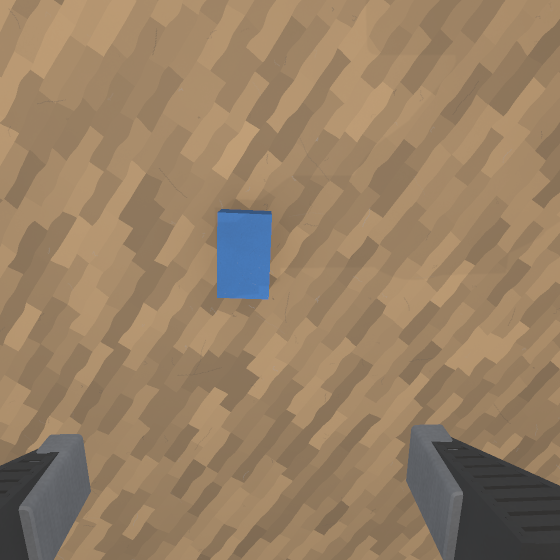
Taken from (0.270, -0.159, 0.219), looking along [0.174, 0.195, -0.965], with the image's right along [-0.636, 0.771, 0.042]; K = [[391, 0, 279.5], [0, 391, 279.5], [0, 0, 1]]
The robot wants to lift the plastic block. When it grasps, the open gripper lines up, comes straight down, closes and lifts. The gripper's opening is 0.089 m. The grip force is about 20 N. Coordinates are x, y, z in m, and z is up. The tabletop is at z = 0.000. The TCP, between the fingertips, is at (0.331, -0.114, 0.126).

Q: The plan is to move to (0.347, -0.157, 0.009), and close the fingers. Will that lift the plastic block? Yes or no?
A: No
